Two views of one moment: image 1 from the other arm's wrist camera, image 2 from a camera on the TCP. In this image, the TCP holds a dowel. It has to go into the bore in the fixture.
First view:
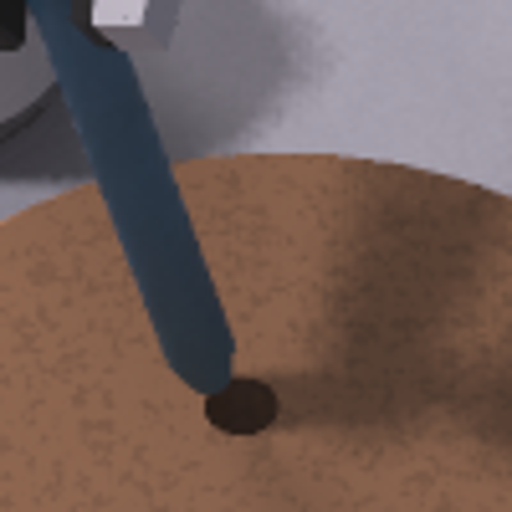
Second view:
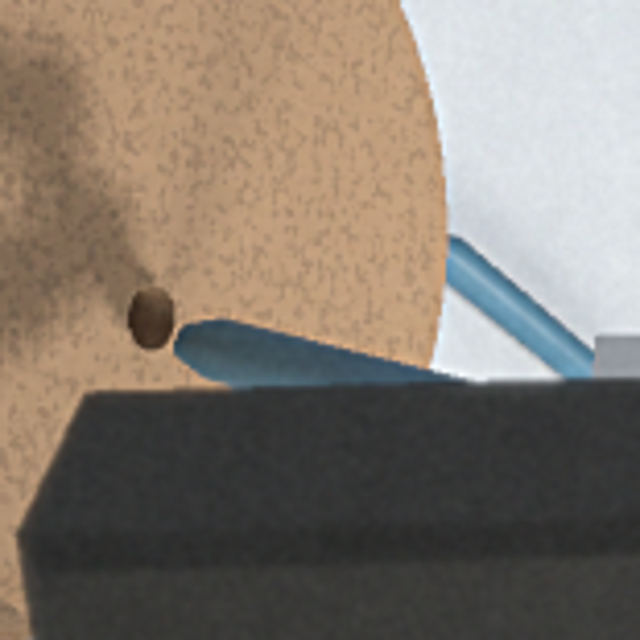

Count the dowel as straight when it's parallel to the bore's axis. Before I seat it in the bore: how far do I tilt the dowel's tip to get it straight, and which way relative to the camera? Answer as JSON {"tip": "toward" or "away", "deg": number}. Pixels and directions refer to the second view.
{"tip": "away", "deg": 6}

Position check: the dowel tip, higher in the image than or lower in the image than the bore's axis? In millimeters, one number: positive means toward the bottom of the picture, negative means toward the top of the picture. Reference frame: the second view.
2.0

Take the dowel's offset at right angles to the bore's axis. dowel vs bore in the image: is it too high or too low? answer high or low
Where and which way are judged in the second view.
low

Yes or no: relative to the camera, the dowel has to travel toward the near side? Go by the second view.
Yes

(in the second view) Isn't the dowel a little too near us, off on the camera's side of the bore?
No

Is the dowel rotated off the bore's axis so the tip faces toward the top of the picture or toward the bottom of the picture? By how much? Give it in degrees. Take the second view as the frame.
Up, 13 degrees

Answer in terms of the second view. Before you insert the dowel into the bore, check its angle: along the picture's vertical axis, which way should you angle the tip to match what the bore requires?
Down

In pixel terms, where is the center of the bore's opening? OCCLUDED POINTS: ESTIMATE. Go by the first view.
[241, 406]

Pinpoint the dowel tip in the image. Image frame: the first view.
[210, 378]

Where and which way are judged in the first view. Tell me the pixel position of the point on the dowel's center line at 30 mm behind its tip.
[100, 85]

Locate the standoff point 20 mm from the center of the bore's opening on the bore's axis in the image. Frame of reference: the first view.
[240, 227]

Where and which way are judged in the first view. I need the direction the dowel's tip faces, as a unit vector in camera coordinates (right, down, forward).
[0.21, 0.58, 0.79]

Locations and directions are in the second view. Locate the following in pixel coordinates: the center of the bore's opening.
[152, 317]

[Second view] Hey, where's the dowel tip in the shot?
[185, 341]

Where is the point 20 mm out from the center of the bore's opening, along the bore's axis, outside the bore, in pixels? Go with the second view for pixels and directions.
[345, 310]

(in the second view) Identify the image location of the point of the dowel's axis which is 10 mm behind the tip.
[285, 366]

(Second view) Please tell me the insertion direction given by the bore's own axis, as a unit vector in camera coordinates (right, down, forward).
[-0.88, 0.09, 0.46]

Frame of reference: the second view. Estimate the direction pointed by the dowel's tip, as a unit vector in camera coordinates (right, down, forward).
[-0.91, -0.16, 0.39]

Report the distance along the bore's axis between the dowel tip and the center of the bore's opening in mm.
2.7 mm

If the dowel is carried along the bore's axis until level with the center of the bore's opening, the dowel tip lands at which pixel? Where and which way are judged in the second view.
[161, 342]

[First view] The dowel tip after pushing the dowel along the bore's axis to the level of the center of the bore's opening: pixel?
[211, 401]

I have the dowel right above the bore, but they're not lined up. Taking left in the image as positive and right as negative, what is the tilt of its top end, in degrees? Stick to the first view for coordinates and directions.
14°
